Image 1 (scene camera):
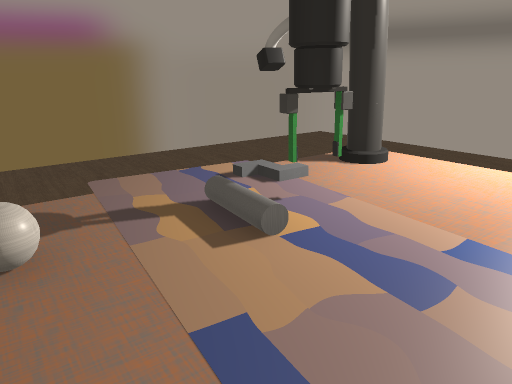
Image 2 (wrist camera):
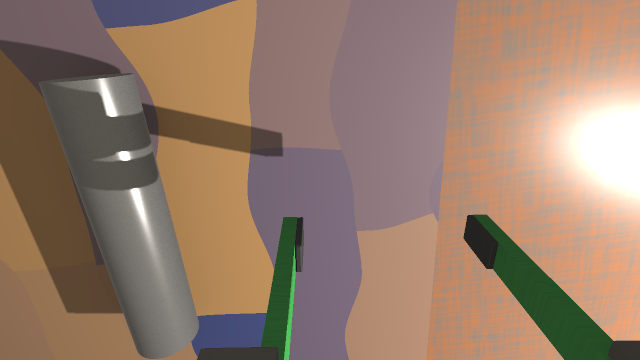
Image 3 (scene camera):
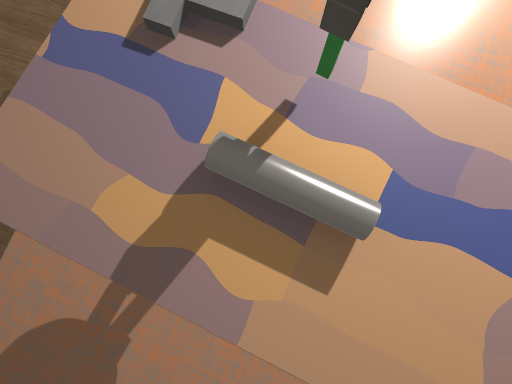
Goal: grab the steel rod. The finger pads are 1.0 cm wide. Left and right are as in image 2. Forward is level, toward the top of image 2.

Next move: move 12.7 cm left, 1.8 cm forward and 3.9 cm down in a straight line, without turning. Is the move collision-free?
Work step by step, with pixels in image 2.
Path of the gripper's tip: (384, 227) to (94, 151)
Height above the table: 5.2 cm to 1.3 cm
After 7.4 cm, a finger hits the steel rod at (122, 194).
Answer: No.
